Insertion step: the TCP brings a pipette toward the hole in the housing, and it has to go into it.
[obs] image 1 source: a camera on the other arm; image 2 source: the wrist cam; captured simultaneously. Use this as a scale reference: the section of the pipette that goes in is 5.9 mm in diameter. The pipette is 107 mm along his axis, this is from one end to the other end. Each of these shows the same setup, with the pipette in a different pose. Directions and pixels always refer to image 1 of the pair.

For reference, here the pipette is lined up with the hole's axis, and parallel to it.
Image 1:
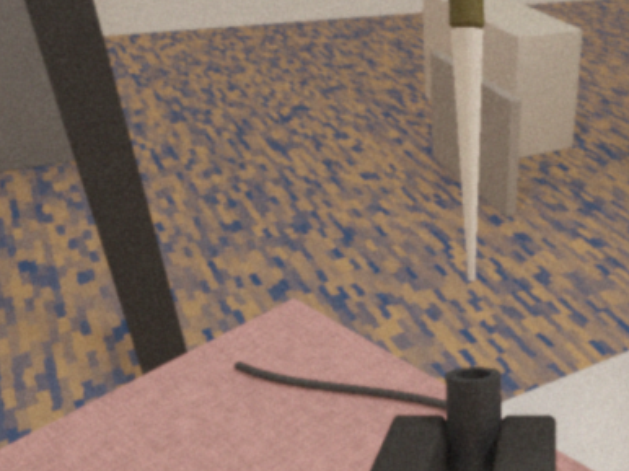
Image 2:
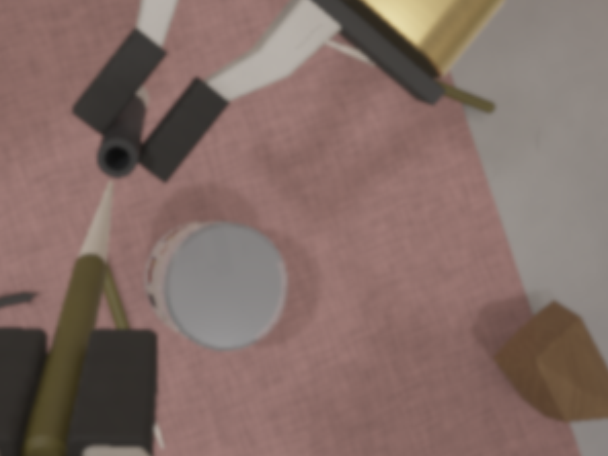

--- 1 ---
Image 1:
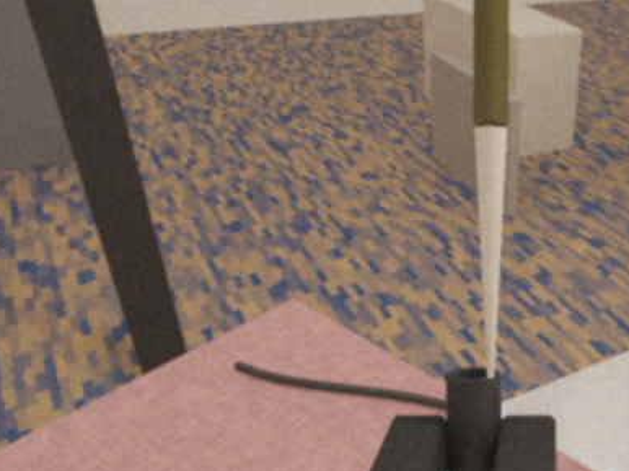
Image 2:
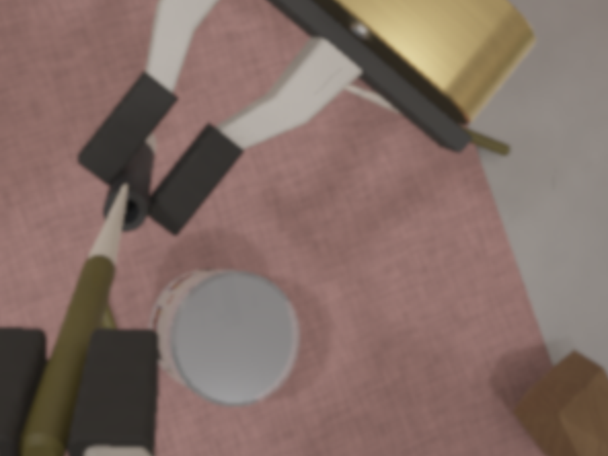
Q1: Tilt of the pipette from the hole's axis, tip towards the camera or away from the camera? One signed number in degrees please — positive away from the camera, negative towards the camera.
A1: -3

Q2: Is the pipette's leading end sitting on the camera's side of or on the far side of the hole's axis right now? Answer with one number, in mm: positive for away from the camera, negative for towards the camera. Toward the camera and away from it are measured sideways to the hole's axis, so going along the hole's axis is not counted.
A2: -6
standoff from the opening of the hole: 1 mm
